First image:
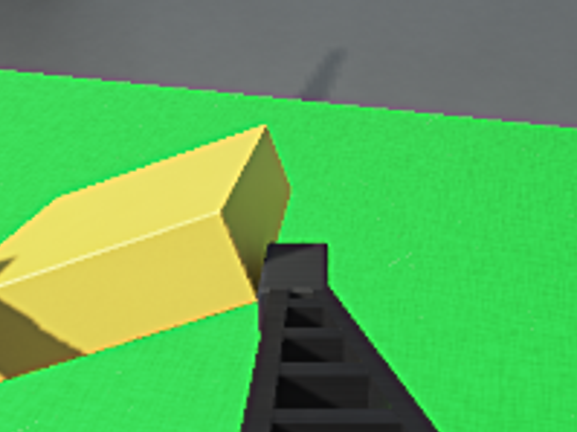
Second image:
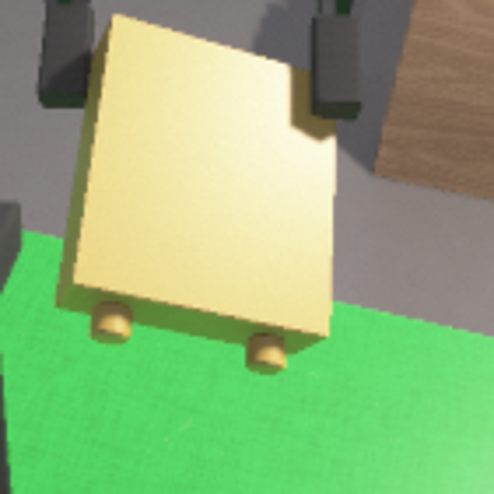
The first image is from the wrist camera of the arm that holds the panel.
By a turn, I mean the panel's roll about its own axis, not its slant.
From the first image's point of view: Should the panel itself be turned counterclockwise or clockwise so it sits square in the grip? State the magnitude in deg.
clockwise, 20°
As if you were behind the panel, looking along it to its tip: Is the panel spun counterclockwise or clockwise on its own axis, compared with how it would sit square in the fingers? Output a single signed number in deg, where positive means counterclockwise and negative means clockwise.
20
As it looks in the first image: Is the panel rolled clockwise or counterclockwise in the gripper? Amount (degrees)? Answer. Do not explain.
counterclockwise, 20°
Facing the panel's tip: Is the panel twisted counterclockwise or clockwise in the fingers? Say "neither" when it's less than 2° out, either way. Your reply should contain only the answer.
clockwise
